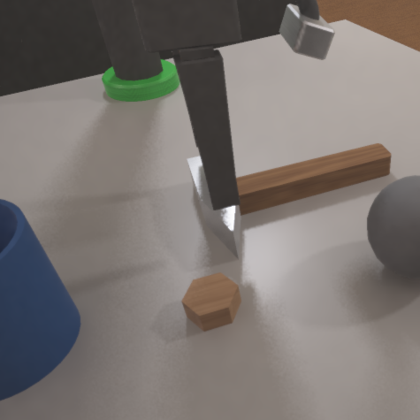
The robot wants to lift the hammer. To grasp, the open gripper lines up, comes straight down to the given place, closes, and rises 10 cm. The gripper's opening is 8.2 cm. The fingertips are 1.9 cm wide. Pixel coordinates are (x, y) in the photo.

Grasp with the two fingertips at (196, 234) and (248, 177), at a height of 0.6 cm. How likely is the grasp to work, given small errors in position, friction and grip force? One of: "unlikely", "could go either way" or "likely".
could go either way
